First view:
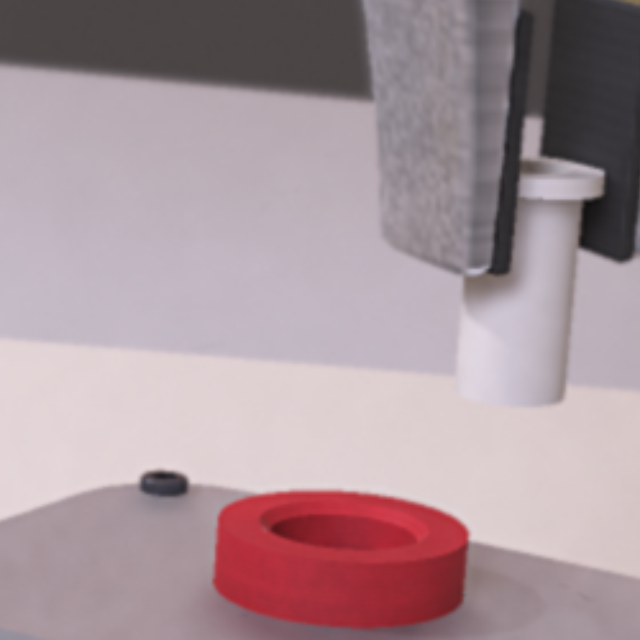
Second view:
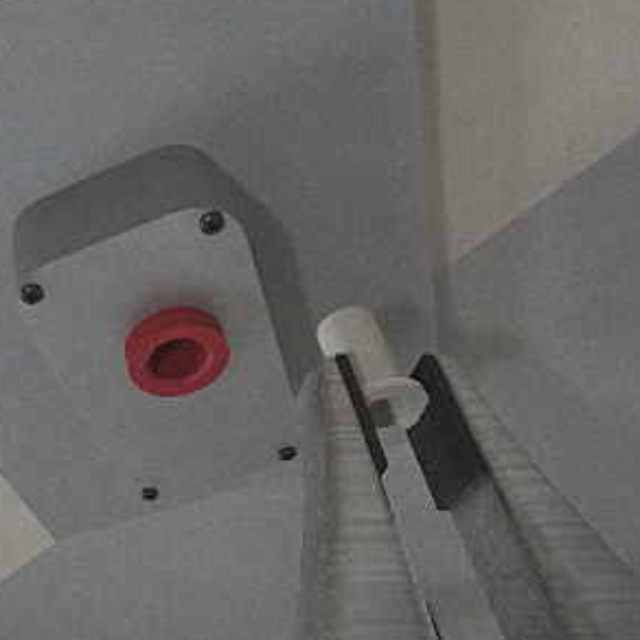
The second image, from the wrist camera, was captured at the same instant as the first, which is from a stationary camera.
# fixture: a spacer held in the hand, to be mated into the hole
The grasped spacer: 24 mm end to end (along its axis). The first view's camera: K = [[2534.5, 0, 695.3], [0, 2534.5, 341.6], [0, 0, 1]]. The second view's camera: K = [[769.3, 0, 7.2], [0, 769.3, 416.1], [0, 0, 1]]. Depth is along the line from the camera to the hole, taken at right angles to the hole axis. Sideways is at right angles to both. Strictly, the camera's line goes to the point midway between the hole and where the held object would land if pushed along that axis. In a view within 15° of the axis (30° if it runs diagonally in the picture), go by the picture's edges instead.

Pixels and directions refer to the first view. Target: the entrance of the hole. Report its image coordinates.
x=344, y=524

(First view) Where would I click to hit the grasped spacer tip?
x=509, y=393

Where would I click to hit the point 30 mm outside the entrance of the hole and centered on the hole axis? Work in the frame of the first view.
x=371, y=202

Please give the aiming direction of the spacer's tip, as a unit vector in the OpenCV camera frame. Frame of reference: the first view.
[-0.10, 0.97, 0.21]

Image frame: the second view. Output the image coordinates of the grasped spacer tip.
x=345, y=328

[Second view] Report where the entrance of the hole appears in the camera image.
x=178, y=362

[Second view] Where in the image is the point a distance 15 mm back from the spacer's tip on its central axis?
x=369, y=379

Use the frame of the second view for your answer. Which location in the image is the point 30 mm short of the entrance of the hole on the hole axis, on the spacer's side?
x=206, y=467

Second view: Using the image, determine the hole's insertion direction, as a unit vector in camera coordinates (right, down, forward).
[-0.04, -0.75, 0.66]

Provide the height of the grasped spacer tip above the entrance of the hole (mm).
6.4

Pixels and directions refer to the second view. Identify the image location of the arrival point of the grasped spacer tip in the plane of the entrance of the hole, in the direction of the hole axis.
x=335, y=307

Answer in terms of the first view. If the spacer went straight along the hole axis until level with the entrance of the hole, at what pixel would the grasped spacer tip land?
x=504, y=452

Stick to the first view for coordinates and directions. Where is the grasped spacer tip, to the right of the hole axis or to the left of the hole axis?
Right

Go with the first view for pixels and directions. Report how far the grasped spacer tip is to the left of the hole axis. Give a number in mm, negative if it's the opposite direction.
-14.8

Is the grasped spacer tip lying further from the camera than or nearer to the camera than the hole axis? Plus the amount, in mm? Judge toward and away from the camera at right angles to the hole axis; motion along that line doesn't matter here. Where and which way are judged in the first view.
31.4 mm further

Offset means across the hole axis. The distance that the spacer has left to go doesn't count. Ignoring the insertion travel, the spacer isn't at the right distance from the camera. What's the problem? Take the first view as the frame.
It's too far from the camera.

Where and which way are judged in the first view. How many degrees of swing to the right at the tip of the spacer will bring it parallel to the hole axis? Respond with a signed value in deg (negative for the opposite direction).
-0.7

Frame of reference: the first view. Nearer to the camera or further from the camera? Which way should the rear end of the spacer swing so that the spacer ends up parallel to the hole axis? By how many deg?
0.3° further
